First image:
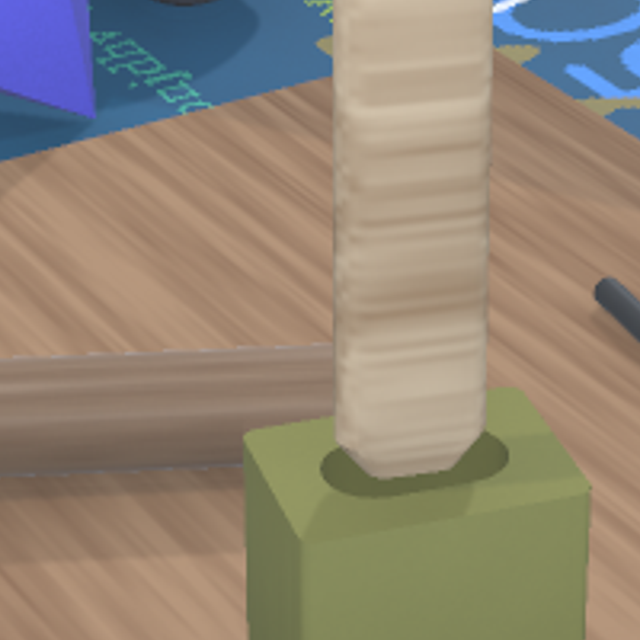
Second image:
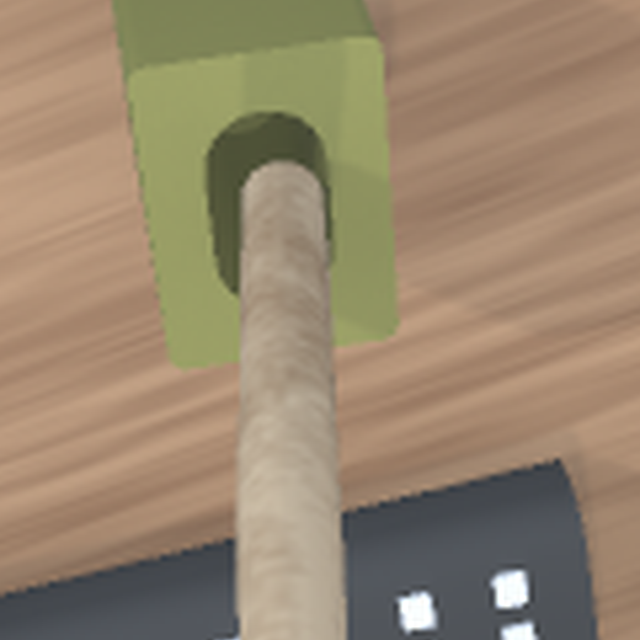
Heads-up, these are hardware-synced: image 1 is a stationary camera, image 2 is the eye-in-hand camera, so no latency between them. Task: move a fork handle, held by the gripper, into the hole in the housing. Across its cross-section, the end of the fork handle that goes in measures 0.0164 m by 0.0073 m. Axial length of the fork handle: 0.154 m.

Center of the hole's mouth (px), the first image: (415, 461)
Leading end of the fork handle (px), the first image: (409, 465)
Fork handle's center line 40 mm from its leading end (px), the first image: (412, 104)
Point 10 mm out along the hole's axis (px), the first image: (415, 380)
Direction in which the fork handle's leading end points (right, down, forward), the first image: [-0.01, 0.94, 0.35]
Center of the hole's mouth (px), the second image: (270, 211)
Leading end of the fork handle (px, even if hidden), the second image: (286, 222)
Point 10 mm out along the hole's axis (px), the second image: (284, 267)
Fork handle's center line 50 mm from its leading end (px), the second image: (292, 541)
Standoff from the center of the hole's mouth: 1 mm
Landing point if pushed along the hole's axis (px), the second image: (285, 219)
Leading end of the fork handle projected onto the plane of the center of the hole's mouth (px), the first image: (409, 469)
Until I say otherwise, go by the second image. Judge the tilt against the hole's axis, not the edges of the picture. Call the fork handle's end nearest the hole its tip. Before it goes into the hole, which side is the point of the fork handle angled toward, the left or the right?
It's angled toward the right.
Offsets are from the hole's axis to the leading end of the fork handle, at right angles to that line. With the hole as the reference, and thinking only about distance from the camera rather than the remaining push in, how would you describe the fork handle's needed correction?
Closer to the camera
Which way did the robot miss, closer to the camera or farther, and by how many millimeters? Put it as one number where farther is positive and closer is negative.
+1 mm
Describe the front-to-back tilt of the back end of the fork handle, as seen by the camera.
Leaning toward the camera
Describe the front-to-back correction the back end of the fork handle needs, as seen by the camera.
Leaning away from the camera
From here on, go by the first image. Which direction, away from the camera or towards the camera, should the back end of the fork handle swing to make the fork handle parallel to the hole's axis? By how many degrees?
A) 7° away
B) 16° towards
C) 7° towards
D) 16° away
C
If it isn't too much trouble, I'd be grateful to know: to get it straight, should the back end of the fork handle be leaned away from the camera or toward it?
Toward
